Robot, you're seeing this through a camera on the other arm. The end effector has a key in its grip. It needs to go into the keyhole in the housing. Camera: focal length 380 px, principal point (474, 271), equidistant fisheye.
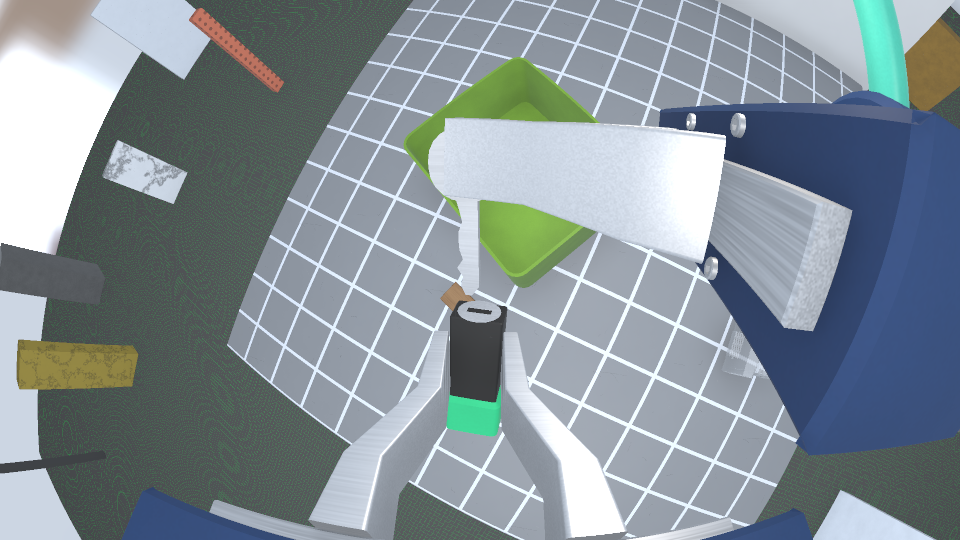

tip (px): (469, 293)
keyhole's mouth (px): (479, 311)
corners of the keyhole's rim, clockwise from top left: (468, 307), (492, 310), (490, 314), (466, 311)
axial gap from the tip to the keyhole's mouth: 2 mm
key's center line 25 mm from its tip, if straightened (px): (472, 210)
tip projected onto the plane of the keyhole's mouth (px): (469, 301)

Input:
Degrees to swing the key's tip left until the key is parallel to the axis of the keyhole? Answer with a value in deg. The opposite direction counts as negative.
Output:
3

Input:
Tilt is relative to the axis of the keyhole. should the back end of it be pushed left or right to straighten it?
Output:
right

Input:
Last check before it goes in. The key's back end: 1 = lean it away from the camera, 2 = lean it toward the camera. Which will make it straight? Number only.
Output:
1

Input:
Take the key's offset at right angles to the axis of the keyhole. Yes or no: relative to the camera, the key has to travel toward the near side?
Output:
Yes

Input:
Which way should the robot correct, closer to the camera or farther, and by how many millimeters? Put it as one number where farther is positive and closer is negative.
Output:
-6 mm

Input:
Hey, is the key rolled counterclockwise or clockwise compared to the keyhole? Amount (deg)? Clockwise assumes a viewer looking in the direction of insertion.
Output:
clockwise, 3 deg
